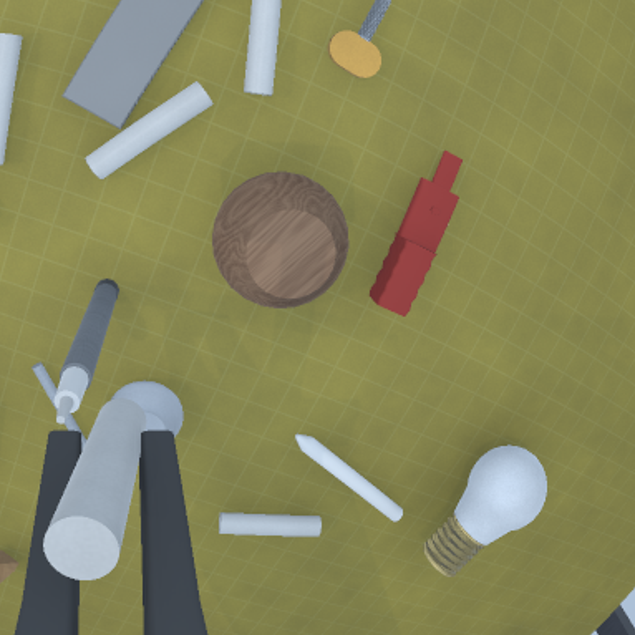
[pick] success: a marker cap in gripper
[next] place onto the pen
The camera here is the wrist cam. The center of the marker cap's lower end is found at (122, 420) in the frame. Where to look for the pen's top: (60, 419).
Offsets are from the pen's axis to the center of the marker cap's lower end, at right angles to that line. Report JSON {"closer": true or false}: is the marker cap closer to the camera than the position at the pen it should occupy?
{"closer": true}
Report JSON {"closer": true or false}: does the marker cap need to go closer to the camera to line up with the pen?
{"closer": false}
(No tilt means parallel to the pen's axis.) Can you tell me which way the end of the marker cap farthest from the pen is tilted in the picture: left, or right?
Left
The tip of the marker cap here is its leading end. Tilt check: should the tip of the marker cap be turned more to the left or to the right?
left
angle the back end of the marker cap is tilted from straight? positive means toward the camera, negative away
+10°
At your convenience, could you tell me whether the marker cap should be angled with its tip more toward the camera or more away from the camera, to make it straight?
Toward
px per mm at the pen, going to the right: 3.9
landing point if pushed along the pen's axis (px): (127, 390)
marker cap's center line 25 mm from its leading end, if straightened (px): (110, 489)
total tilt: 10°
